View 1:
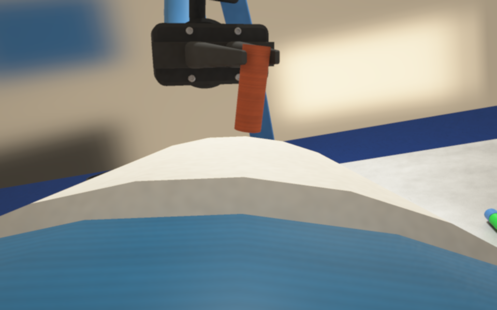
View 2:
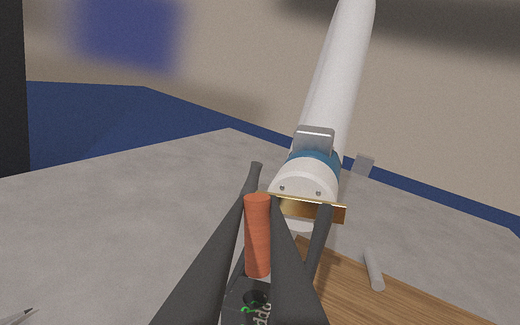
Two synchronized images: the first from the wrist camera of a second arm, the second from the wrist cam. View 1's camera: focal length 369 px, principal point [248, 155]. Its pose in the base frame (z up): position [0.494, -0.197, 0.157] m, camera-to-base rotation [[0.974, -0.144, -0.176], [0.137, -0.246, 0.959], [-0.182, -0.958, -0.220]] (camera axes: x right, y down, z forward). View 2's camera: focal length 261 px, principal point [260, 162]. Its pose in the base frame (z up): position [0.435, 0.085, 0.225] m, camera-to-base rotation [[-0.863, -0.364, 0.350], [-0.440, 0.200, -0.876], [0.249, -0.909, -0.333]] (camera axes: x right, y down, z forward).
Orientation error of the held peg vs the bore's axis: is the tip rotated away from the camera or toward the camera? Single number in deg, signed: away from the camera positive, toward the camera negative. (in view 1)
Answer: 0
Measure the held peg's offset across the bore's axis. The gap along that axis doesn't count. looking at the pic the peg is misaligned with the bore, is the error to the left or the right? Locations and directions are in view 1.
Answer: to the left
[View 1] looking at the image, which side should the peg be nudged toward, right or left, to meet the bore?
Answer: right
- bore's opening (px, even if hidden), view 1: [247, 166]
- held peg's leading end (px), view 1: [247, 129]
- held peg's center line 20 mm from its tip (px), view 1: [252, 88]
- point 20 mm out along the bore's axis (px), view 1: [249, 127]
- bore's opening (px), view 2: [255, 298]
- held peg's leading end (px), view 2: [257, 270]
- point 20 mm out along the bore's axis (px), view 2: [257, 265]
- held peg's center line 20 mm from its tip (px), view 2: [257, 234]
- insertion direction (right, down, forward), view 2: [-0.05, 0.97, 0.22]
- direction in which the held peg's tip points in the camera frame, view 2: [0.01, 0.98, 0.20]
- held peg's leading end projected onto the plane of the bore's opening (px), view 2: [256, 301]
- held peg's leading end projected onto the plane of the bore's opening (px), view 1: [245, 165]
